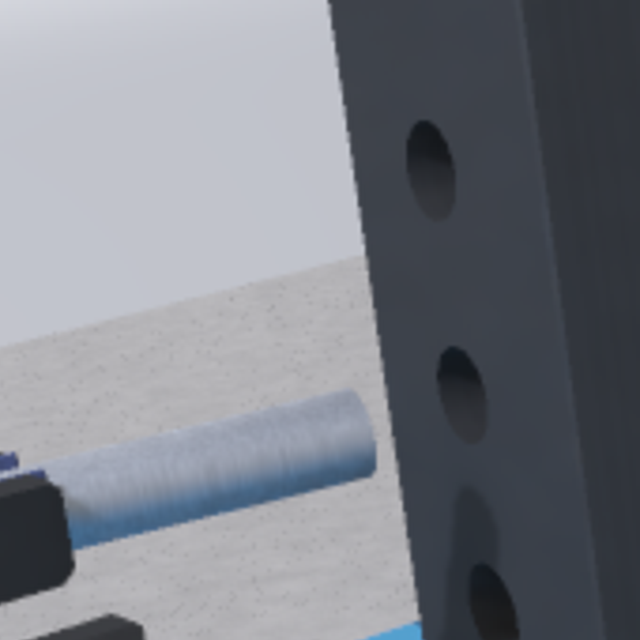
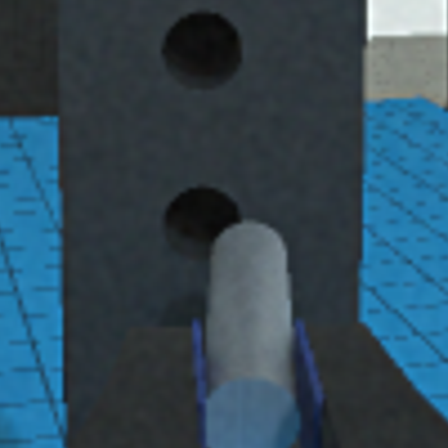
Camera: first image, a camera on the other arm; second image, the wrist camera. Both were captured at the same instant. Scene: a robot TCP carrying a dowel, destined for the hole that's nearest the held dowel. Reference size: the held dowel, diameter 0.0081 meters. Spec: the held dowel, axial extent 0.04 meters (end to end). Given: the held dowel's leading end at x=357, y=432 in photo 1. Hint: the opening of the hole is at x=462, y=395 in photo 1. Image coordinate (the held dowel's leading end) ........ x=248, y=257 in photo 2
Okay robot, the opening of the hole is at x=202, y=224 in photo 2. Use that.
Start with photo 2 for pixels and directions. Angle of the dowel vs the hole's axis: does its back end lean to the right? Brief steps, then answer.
Tip at x=248, y=257
30 mm back along its center line: x=249, y=369
If it were straight, that would be at x=271, y=362
The difference has a component of 22.5 px to the left
At about 11.48 px/mm, that's 22.5 / 11.48 = 2.0 mm
Its back end leans asin(2.0 / 30) = 4° that way, so its tip points to the right
So: no

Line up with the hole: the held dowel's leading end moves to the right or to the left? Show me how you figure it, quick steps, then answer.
Tip at x=248, y=257, hole at x=202, y=224
Gap along the axis ≈ 12.5 mm
Pushed straight in, it lands at x=241, y=223
Its miss has a component of 39.0 px to the right
Scale that way ≈ 8.58 px/mm
Offset = 39.0 / 8.58 = 4.5 mm
So: left

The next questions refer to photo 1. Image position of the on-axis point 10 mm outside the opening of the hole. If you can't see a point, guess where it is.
x=361, y=419

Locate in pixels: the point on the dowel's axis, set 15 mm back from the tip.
x=195, y=472

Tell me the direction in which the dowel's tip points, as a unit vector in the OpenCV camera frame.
[0.97, -0.23, 0.12]

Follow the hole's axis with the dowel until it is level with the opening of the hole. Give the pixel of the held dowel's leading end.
x=487, y=402
